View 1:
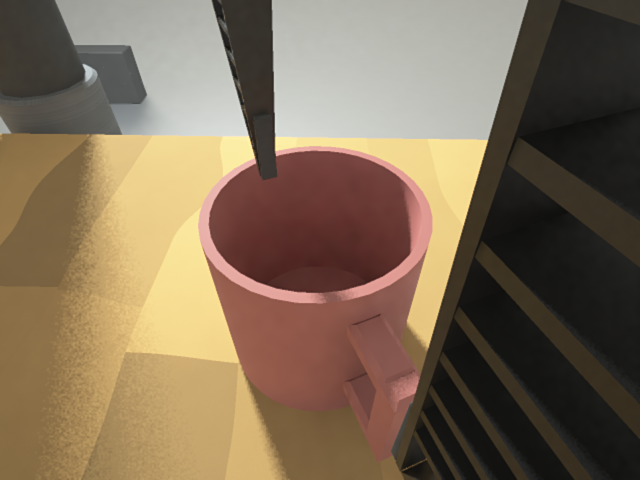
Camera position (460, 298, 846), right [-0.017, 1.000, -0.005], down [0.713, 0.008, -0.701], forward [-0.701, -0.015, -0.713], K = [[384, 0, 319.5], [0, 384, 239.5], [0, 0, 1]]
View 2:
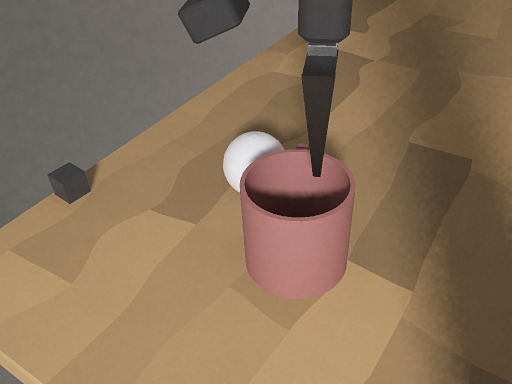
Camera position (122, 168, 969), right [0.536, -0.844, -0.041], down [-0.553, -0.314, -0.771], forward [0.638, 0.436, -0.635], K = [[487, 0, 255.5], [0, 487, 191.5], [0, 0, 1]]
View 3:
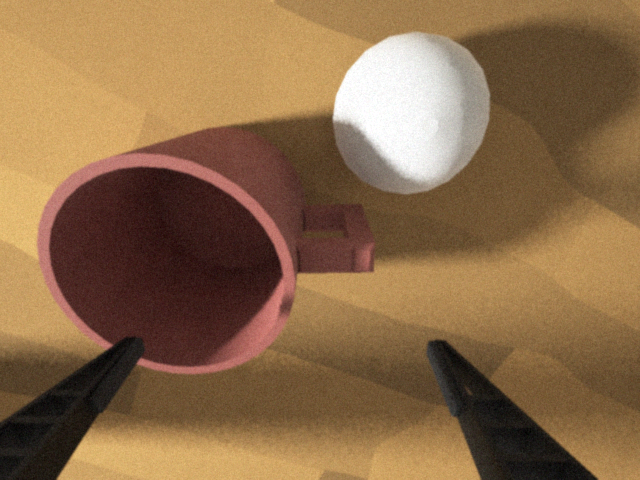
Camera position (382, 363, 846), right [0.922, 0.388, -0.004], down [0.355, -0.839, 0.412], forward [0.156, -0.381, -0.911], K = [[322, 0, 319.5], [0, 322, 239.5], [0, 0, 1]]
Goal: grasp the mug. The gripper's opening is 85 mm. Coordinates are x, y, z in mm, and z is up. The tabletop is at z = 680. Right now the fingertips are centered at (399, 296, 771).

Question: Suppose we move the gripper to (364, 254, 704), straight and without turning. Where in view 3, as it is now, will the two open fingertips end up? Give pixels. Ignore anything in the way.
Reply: (127, 289) and (290, 291)

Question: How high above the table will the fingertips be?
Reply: 24 mm

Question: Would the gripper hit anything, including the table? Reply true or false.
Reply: true
